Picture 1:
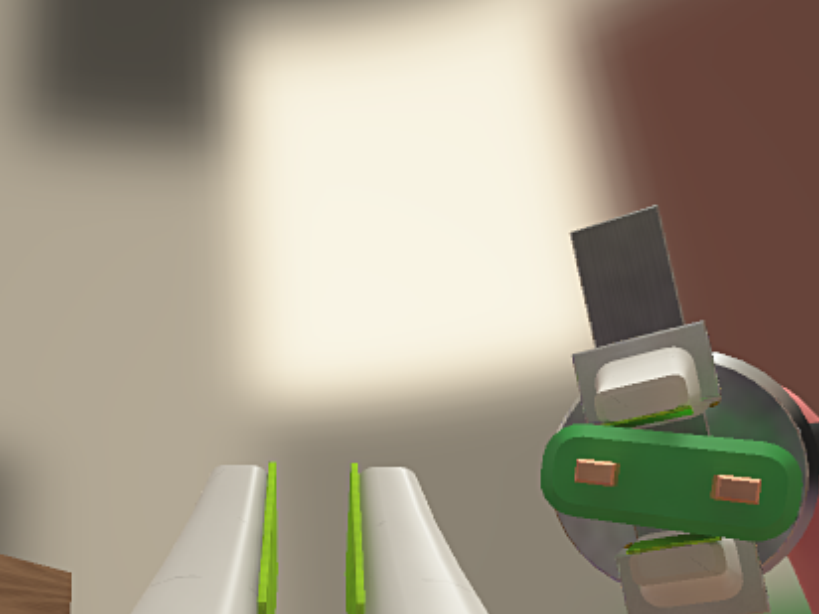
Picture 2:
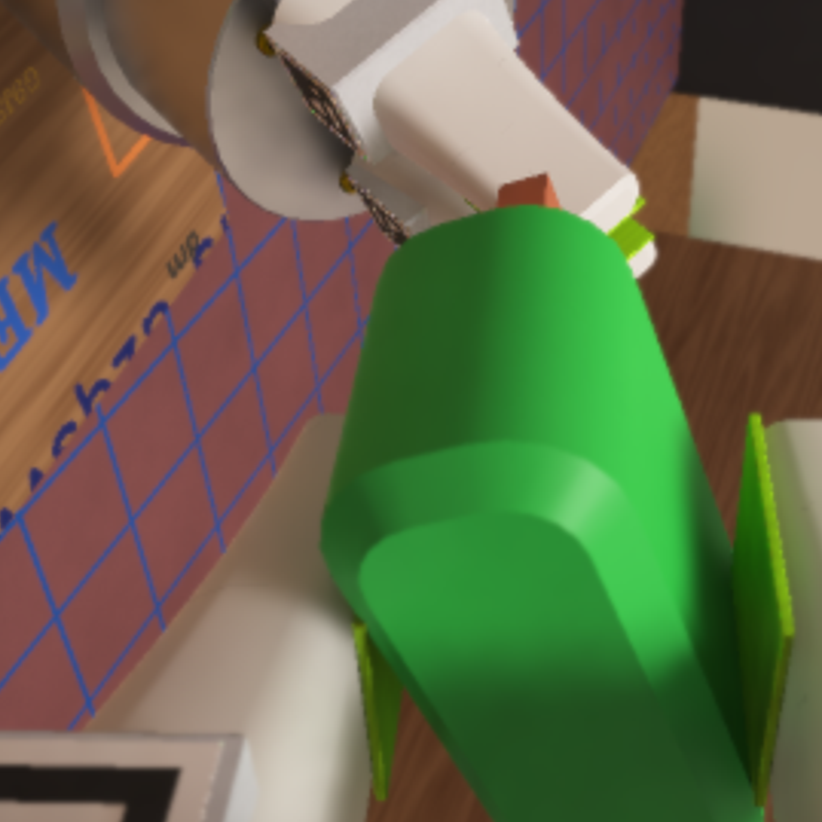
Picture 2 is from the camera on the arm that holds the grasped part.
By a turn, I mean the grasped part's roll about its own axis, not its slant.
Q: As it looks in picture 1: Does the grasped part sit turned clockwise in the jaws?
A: Yes

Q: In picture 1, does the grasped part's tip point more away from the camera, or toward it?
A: Toward

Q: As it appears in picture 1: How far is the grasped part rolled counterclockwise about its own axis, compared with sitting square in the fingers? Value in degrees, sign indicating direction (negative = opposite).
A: -19

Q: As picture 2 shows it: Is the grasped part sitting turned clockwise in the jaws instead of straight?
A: No
